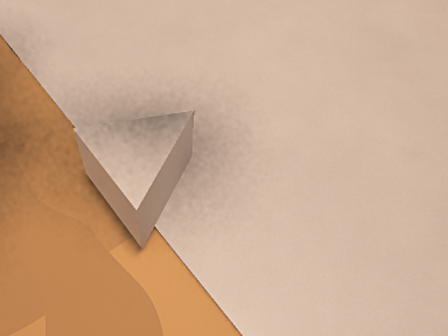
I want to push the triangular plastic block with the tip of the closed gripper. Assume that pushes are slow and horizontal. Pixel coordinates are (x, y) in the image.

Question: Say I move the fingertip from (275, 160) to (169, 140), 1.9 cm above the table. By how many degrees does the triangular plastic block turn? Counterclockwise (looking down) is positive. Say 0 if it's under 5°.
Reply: 31
